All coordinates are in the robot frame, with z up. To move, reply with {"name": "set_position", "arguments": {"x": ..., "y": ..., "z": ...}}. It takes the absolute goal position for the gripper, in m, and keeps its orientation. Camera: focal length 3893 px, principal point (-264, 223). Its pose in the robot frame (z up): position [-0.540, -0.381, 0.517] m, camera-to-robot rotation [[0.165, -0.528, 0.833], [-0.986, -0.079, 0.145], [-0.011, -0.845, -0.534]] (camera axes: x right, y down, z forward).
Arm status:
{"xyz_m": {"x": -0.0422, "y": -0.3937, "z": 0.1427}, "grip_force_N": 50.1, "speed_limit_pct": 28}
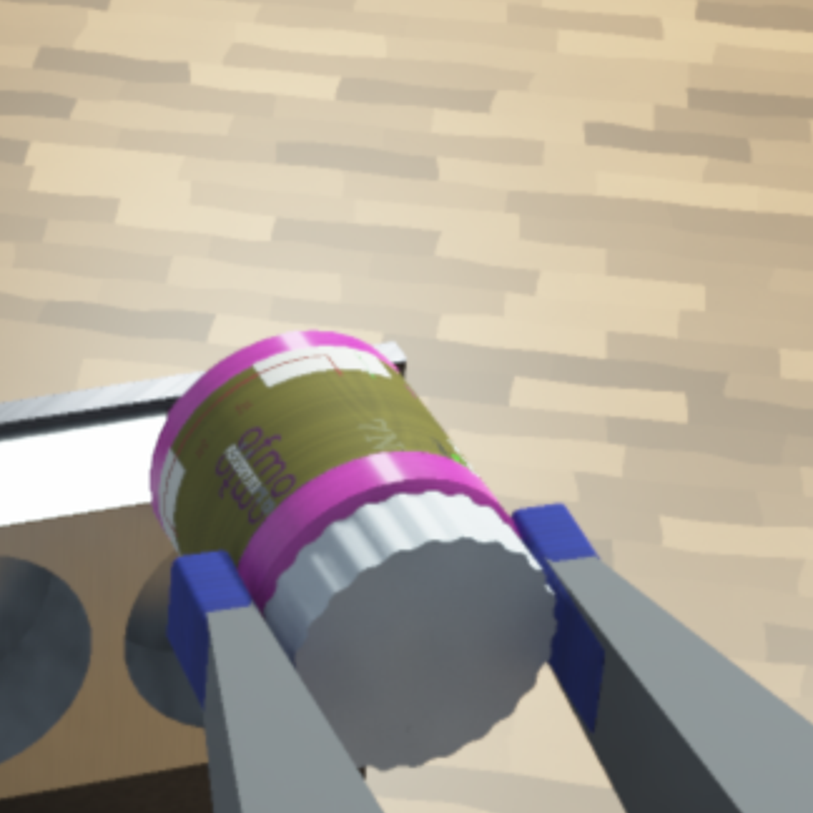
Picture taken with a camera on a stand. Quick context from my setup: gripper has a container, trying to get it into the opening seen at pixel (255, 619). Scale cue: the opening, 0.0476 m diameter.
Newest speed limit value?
28%
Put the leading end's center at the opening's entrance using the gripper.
{"name": "set_position", "arguments": {"x": -0.0389, "y": -0.3927, "z": 0.1034}}
